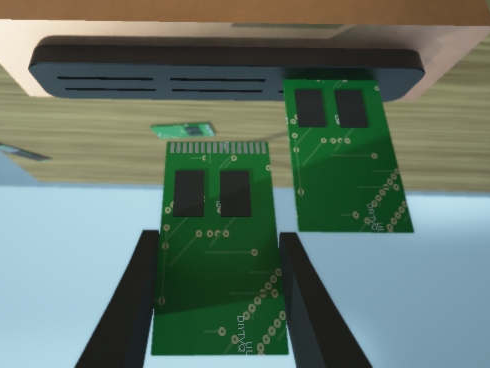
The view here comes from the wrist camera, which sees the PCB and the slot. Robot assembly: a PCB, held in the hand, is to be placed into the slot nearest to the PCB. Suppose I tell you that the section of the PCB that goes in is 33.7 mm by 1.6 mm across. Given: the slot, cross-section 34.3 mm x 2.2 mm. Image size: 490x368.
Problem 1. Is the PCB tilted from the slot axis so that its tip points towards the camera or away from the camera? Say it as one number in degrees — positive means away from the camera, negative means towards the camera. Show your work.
If it were straight, the PCB would be seen about 74° from end-on
It's seen about 66° from end-on
Its rear end leans 74 - 66 = 8° towards the camera, so its tip points away from the camera
Final answer: 8
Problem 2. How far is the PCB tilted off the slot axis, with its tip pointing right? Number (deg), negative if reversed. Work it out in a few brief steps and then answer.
Tip at (217,142)
50 mm back along its center line: (219,335)
If it were straight, that would be at (217,335)
The difference has a component of 2.3 px right
At about 3.9 px/mm, that's 2.3 / 3.9 = 0.6 mm
Its rear end leans asin(0.6 / 50) = 1° that way, so its tip points left
Final answer: -1
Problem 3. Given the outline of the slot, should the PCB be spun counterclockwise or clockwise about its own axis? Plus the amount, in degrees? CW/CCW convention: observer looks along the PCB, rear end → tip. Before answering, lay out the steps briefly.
Across its tip, its midline runs from (167,142) to (267,142)
Matched to the slot, that would run from (167,142) to (267,142)
So it's rolled about 0°
Final answer: 0°
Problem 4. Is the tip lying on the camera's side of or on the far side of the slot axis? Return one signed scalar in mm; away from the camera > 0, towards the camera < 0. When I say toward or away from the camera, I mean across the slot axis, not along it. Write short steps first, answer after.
Tip at (217,142), slot at (217,79)
Gap along the axis ≈ 21.5 mm
Pushed straight in, it lands at (217,82)
Its miss has a component of 3.0 px away from the camera
Scale that way ≈ 1.17 px/mm
Offset = 3.0 / 1.17 = 2.6 mm
Final answer: 2.6
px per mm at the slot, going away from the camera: 1.2
